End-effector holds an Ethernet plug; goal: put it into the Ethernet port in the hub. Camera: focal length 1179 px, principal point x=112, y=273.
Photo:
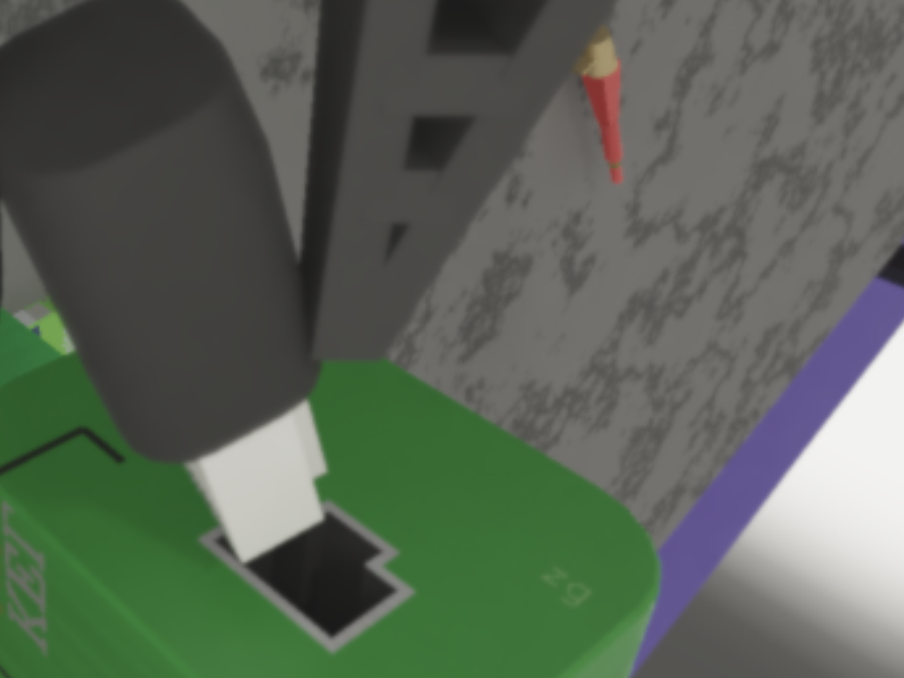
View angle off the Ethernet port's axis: 45 degrees
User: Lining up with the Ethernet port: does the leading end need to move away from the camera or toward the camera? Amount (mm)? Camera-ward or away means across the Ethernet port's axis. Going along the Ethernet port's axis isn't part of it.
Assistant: Toward, 2 mm
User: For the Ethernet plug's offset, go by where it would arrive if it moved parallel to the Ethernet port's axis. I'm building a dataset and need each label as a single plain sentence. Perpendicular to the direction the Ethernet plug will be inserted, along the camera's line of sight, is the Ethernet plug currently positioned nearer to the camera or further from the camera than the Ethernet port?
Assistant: It is positioned further from the camera.
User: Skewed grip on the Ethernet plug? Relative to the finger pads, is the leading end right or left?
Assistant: Right
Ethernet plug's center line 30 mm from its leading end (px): x=142, y=204
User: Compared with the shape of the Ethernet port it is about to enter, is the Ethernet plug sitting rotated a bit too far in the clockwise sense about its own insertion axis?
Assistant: Yes
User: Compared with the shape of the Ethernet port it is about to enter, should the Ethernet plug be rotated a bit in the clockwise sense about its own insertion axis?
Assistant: No
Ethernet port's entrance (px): x=303, y=565
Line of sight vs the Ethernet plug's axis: 34 degrees
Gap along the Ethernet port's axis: 6 mm
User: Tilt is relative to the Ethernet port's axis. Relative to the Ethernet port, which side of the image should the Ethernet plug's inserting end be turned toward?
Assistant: Left
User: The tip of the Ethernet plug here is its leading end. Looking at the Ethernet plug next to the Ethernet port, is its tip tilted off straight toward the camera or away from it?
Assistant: Its tip is tilted off away from the camera.
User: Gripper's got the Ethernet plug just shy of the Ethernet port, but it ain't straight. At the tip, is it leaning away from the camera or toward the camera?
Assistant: Away
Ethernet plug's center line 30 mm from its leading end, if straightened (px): x=279, y=116
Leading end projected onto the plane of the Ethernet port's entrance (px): x=241, y=541
